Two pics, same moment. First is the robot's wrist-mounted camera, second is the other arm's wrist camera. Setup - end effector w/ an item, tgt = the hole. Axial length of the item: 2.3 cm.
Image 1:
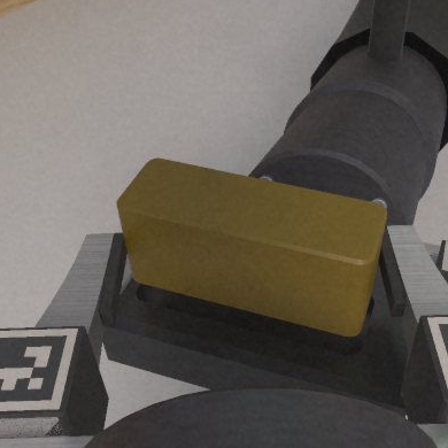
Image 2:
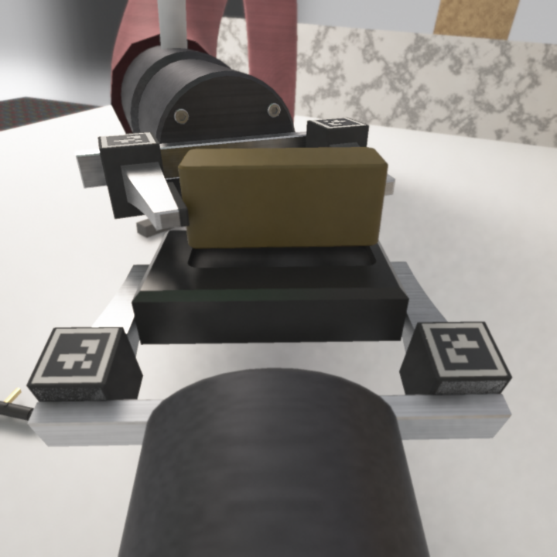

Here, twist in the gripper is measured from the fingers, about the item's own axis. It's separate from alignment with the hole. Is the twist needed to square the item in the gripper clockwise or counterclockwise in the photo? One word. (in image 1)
counterclockwise
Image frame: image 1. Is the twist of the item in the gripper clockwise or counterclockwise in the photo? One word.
clockwise
